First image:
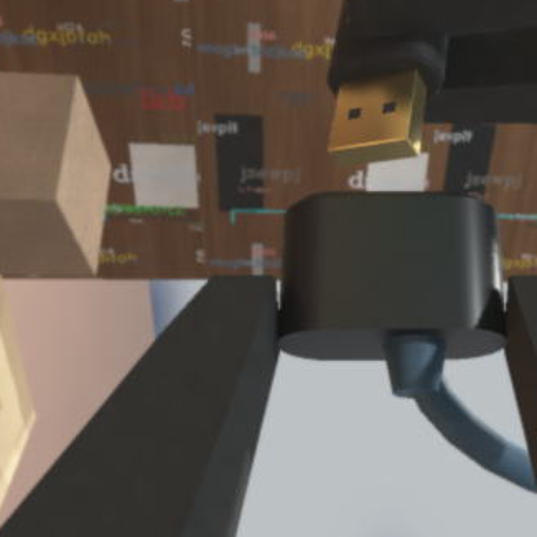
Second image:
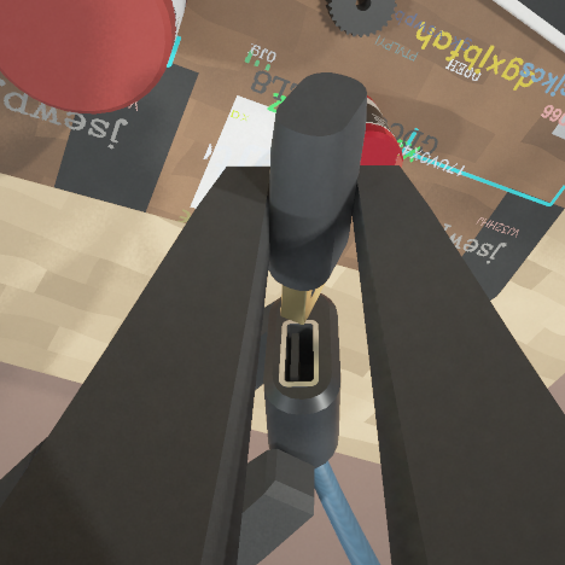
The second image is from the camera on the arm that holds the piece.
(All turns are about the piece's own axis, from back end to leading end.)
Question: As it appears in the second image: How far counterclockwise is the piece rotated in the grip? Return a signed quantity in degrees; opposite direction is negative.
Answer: -24
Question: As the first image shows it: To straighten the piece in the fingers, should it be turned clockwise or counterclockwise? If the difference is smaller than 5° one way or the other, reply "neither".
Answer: Clockwise
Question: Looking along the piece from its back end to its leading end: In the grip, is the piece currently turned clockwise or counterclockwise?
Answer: Clockwise
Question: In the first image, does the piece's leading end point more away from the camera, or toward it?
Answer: Toward
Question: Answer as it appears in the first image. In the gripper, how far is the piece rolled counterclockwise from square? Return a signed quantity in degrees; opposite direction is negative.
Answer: 24
